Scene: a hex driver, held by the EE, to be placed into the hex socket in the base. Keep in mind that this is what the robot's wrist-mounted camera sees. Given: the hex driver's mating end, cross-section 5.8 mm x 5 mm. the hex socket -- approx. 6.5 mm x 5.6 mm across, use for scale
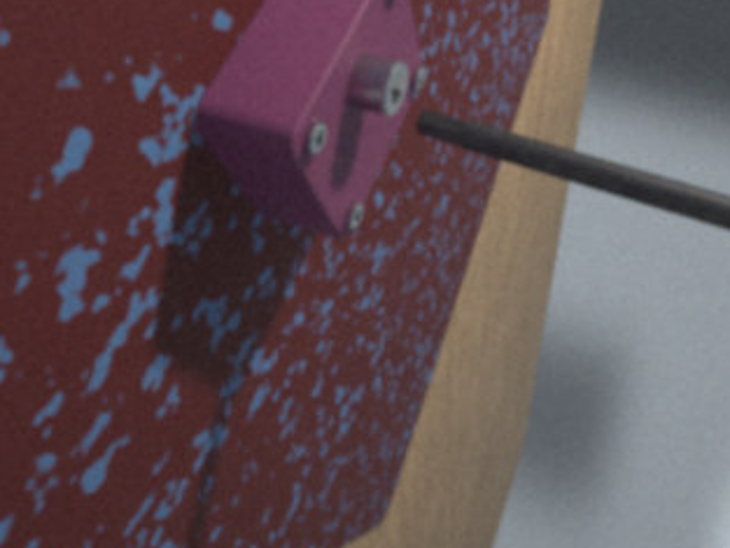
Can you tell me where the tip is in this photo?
[422, 121]
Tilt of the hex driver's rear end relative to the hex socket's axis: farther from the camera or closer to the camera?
closer
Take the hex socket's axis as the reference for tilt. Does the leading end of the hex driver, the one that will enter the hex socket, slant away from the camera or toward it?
away
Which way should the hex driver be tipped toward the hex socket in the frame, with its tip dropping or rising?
dropping
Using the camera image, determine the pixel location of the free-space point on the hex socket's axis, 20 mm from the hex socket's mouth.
[495, 114]
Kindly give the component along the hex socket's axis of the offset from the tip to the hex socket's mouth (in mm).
4.7 mm
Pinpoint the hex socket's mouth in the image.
[397, 89]
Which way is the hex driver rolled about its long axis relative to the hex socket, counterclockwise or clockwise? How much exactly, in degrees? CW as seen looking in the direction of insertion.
Hard to tell from this view: somewhere between 27° clockwise and 11° counterclockwise. I'd look again from closer, or from another side.
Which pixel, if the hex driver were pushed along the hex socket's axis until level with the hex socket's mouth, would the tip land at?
[400, 115]
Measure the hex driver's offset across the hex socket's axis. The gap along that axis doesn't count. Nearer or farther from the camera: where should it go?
nearer
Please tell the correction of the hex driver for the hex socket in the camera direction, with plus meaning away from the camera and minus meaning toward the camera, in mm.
-5.5 mm
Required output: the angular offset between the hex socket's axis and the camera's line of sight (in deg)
71°
